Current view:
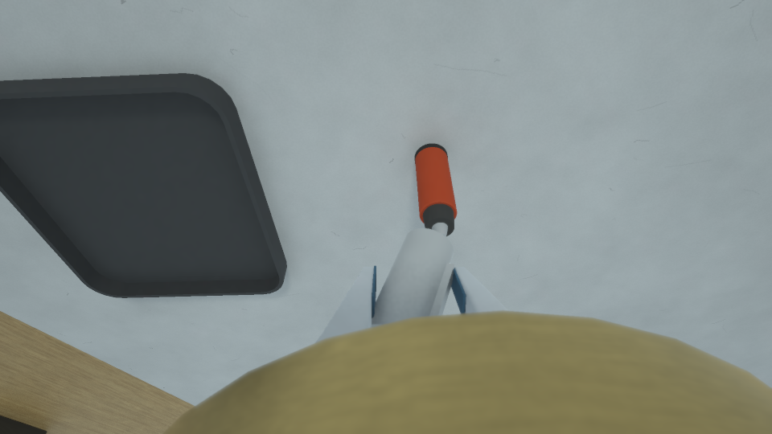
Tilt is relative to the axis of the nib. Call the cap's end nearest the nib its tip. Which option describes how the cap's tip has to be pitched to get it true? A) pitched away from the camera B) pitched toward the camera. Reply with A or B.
B
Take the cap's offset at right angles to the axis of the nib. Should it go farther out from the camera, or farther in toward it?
Farther out from the camera, 17.1 mm.
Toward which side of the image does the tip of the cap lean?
Right
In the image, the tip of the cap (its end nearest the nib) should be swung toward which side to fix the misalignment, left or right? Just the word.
left
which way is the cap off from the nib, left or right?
left
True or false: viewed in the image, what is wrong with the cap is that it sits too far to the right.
False
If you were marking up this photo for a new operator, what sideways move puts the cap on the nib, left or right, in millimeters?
Right, 5.1 mm
